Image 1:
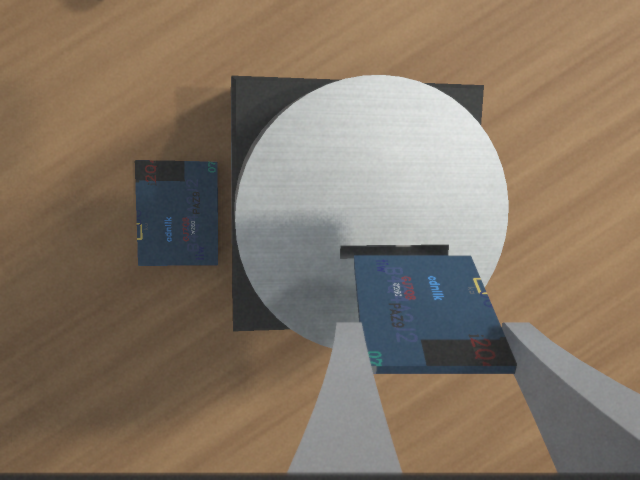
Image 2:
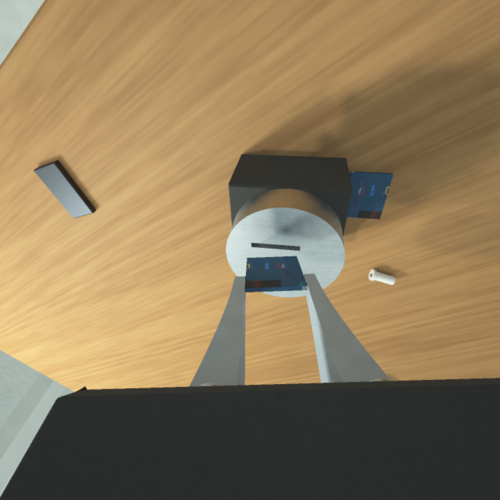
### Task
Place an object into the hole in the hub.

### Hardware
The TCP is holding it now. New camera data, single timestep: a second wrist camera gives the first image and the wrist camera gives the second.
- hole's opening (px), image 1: (395, 251)
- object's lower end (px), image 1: (412, 259)
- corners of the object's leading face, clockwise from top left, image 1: (354, 255), (470, 255), (469, 263), (353, 263)
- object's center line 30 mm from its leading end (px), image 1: (438, 361)
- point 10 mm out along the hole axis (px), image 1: (409, 261)
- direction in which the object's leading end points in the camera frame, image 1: [0.00, -0.52, 0.86]
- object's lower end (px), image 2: (271, 258)
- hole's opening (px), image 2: (275, 246)
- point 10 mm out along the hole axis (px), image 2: (273, 259)
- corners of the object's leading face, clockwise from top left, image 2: (247, 257), (296, 255), (296, 259), (247, 261)
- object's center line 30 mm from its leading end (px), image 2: (275, 286)
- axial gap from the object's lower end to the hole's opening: 9.0 mm
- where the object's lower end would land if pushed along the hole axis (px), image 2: (273, 246)
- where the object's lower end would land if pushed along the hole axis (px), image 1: (399, 250)
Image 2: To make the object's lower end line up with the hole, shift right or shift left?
right
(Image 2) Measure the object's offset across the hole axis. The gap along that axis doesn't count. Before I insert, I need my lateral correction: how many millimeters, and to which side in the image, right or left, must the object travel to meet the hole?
0.9 mm, right
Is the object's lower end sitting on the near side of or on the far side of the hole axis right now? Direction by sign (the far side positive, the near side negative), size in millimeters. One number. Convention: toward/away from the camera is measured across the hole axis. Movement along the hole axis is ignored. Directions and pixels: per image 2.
0.3
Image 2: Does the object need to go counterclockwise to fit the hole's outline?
No
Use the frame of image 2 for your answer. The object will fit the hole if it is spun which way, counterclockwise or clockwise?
clockwise
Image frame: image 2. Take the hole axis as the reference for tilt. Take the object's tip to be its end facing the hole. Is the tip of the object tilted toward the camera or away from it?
away
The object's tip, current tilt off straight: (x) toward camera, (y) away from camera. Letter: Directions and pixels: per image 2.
y
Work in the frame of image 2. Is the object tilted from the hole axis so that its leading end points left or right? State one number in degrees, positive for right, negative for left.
-6.1
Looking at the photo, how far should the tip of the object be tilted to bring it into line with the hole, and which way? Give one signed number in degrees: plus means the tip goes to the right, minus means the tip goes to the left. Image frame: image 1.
-8.5°
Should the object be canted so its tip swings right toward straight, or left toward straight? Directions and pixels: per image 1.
Left
